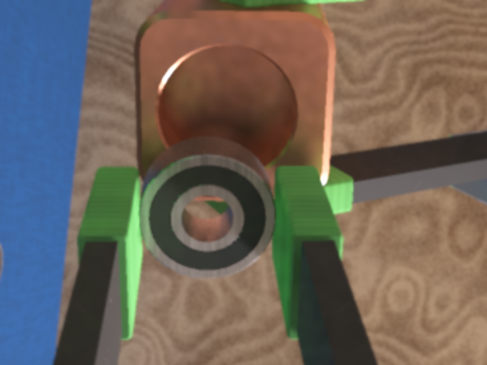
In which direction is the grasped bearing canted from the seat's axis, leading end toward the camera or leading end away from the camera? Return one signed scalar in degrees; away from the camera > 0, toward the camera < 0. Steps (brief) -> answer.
If it were straight, the grasped bearing would be seen about 22° from end-on
It's seen about 25° from end-on
Its tail end leans 25 - 22 = 3° away from the camera, so its leading end points toward the camera
=> -3

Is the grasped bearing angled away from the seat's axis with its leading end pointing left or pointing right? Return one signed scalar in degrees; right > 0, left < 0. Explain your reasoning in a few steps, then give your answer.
Leading end at (206, 197)
10 mm back along its center line: (207, 216)
If it were straight, that would be at (203, 214)
The difference has a component of 4.5 px right
At about 4.56 px/mm, that's 4.5 / 4.56 = 1.0 mm
Its tail end leans asin(1.0 / 10) = 6° that way, so its leading end points left
=> -6

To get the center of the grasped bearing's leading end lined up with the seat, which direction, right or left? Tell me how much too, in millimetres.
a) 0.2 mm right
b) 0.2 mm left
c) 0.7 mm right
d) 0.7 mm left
c

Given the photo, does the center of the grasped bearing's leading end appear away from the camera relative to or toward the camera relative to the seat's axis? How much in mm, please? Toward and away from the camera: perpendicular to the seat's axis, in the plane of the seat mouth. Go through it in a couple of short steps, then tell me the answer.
Leading end at (206, 197), seat at (225, 114)
Gap along the axis ≈ 1.7 mm
Pushed straight in, it lands at (207, 194)
Its miss has a component of 82.1 px away from the camera
Scale that way ≈ 4.12 px/mm
Offset = 82.1 / 4.12 = 19.9 mm
=> away, 19.9 mm

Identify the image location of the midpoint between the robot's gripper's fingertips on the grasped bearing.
(206, 213)

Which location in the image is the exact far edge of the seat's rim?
(213, 177)

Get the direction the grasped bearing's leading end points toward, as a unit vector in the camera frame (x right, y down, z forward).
[0.00, -0.37, 0.93]

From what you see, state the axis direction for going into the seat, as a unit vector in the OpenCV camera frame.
[0.09, -0.32, 0.94]
